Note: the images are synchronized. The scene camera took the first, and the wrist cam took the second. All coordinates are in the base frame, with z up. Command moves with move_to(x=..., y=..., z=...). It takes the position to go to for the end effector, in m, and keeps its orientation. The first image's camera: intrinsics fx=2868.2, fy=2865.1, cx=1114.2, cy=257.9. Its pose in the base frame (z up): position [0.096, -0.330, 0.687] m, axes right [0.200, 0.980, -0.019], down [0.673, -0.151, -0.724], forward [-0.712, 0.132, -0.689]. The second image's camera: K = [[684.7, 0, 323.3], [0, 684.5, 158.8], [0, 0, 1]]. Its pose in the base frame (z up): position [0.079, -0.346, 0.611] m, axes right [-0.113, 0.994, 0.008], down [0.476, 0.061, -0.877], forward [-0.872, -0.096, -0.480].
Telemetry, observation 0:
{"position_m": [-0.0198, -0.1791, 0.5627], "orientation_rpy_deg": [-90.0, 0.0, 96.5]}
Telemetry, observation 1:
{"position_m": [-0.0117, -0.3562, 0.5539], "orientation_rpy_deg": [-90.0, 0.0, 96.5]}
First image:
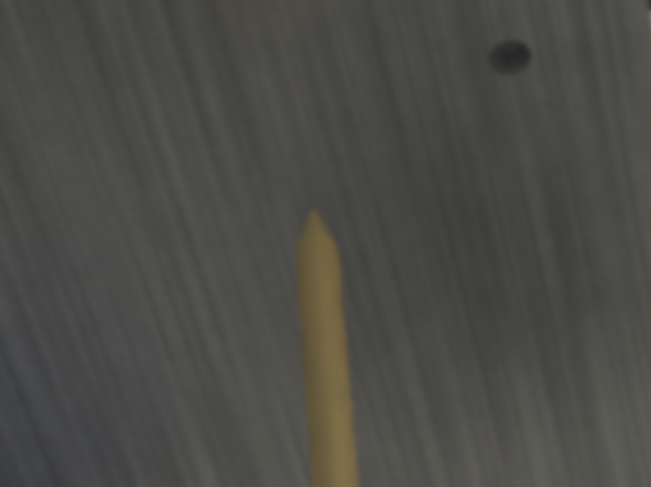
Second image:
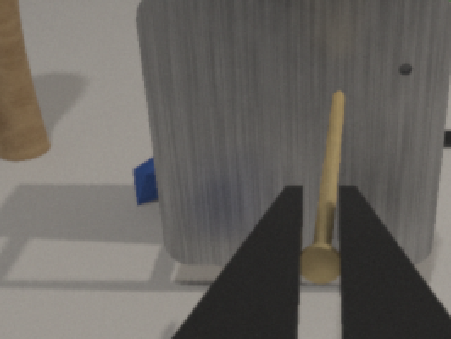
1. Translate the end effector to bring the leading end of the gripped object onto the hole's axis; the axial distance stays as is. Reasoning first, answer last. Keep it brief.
Now at [-0.0117, -0.3562, 0.5539]
Move by [-0.0018, 0.0157, 0.0006]
x: -0.0117 - 0.0018 = -0.0135
y: -0.3562 + 0.0157 = -0.3405
z: 0.5539 + 0.0006 = 0.5545
Answer: move_to(x=-0.0135, y=-0.3405, z=0.5545)
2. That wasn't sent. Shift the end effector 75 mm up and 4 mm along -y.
move_to(x=-0.0117, y=-0.3602, z=0.6289)
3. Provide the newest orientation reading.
[-90.0, 0.0, 96.5]
